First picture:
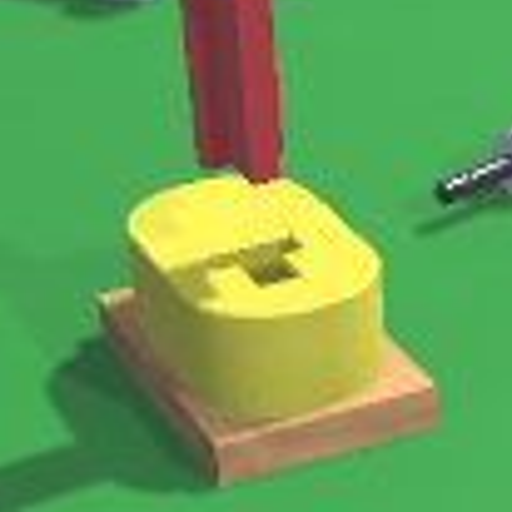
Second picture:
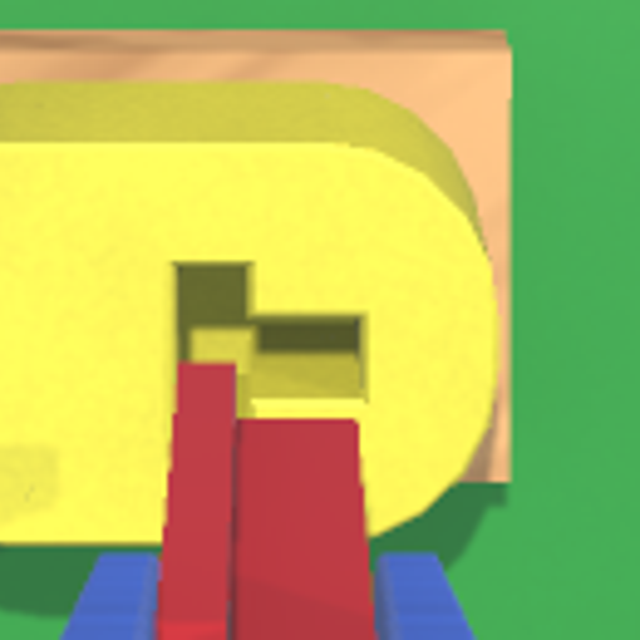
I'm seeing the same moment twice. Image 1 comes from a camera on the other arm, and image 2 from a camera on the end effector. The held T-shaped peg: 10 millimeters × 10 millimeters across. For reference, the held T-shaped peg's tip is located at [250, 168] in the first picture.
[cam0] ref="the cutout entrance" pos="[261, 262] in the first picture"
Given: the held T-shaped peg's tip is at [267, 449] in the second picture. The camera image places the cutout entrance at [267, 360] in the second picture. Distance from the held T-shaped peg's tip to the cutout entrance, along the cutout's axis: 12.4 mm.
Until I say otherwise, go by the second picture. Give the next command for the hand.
It's lined up and straight, so push it straight in.
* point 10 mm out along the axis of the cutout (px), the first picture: [254, 186]
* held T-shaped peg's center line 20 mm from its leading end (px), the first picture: [235, 5]
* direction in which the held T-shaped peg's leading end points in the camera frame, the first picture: [0.08, 0.84, 0.53]
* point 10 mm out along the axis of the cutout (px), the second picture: [267, 428]
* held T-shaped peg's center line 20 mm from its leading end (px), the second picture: [267, 621]
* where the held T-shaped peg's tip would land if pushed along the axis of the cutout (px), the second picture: [267, 365]
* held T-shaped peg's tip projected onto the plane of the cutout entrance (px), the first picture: [259, 262]
